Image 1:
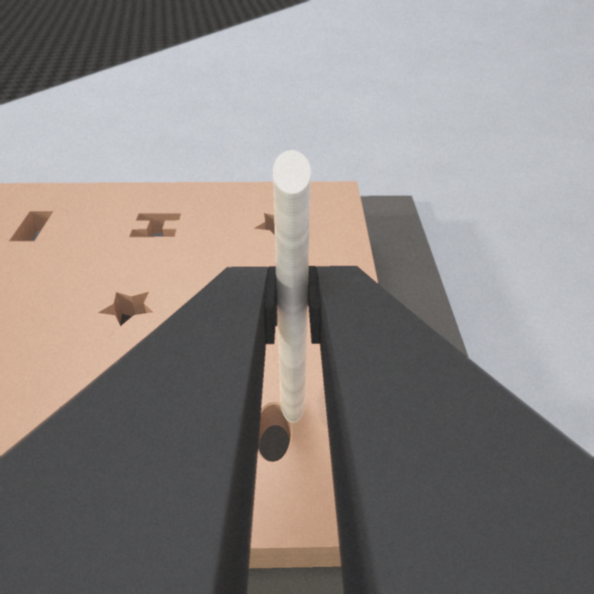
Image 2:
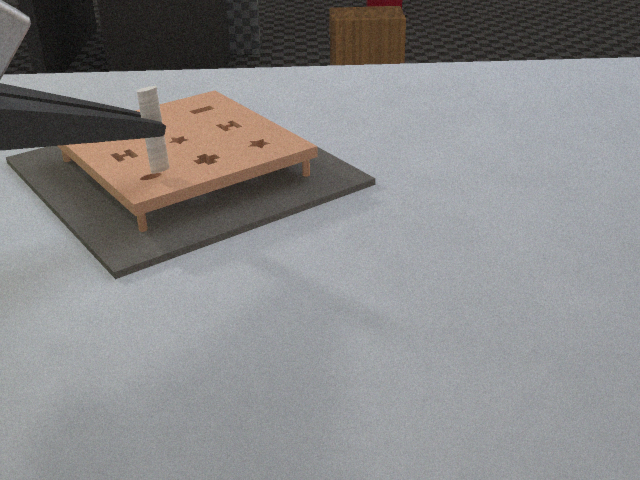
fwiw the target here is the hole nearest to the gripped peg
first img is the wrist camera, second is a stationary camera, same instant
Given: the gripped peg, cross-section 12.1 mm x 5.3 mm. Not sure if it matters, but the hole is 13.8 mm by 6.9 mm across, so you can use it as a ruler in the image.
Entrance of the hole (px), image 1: (273, 430)
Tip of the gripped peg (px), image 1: (293, 398)
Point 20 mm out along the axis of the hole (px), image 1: (270, 361)
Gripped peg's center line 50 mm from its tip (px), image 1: (291, 178)
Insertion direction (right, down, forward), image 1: [-0.01, 0.76, 0.65]
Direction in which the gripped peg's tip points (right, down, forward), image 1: [-0.01, 0.74, 0.67]
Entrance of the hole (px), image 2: (150, 176)
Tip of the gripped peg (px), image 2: (160, 170)
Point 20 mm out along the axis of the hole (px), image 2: (146, 145)
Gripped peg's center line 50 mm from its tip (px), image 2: (146, 90)
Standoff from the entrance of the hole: 4 mm
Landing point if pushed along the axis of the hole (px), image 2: (161, 176)
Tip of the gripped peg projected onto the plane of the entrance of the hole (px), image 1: (293, 410)
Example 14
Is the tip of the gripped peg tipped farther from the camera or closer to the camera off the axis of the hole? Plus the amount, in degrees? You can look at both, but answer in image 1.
Farther, 2 degrees
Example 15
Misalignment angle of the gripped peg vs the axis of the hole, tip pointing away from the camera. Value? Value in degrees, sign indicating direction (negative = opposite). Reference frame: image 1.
2
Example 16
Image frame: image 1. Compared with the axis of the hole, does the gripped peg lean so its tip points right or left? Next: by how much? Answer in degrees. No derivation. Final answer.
0 degrees
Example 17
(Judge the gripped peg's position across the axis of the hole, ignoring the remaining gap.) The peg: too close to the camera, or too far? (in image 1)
Too far
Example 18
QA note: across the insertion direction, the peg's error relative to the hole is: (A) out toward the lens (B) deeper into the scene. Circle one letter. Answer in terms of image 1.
B
